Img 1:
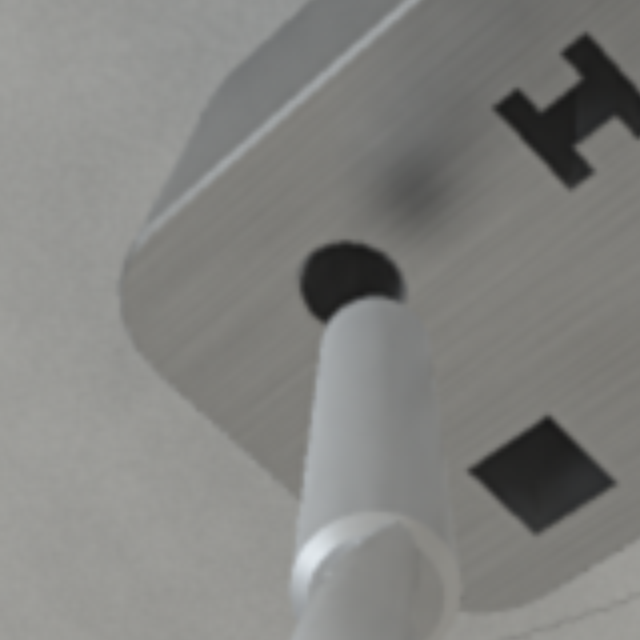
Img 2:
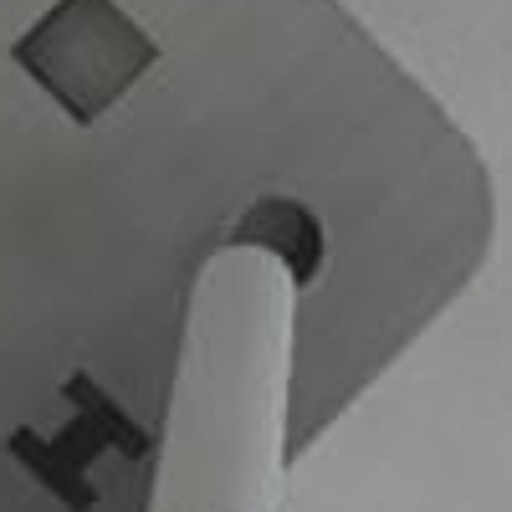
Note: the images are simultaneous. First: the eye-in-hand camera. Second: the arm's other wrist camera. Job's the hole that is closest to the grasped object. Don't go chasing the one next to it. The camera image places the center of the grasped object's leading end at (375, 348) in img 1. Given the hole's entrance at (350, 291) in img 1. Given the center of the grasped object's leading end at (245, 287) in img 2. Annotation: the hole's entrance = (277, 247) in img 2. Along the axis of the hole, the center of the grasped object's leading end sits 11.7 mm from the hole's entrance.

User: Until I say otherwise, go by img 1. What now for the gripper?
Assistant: Swing the grasped object's tail end 3.0° left and 17.8° farther from the camera, pivoting on its leading end. Shift the grasped object 3.0 mm left and 2.7 mm farther from the camera. Then push it straight in.
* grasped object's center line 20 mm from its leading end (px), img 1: (375, 433)
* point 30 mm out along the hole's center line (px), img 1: (289, 517)
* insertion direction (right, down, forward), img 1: [0.12, -0.53, 0.84]
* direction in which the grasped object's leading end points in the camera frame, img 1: [0.00, -0.27, 0.96]
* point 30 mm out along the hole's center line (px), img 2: (307, 287)
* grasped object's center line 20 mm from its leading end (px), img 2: (229, 397)
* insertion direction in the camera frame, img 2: [-0.13, 0.00, 0.99]
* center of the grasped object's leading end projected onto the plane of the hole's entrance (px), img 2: (237, 271)
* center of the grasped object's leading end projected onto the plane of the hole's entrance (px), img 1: (393, 272)
